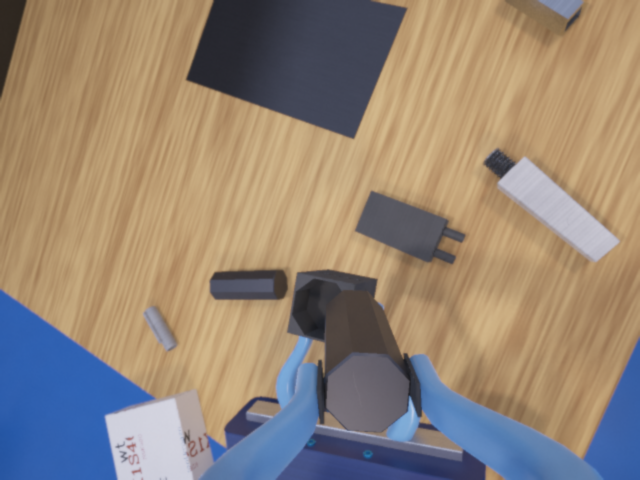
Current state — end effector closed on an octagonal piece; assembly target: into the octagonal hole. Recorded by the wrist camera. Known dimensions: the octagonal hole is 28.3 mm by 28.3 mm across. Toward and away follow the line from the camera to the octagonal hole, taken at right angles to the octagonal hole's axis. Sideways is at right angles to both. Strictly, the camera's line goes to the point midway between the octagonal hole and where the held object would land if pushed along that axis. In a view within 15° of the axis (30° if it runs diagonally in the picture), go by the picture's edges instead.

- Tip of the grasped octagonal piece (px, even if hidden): (353, 317)
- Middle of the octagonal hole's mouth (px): (320, 309)
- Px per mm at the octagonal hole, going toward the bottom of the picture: 2.1
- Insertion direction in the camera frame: [0.34, 0.03, 0.94]
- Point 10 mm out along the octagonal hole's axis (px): (312, 311)
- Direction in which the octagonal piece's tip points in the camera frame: [0.02, -0.17, 0.99]
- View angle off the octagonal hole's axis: 21°
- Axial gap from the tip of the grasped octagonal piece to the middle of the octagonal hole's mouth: 7.1 mm
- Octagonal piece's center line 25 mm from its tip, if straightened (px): (337, 325)
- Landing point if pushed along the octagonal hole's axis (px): (357, 315)

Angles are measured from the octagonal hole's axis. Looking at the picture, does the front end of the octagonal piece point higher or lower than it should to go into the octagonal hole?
higher

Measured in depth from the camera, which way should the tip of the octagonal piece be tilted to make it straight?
Toward the camera

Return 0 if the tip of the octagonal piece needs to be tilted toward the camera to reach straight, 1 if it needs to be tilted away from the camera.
0

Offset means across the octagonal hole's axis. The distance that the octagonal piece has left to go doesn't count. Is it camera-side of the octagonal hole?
Yes.

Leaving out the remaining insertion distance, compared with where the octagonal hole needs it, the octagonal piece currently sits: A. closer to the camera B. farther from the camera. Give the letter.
A
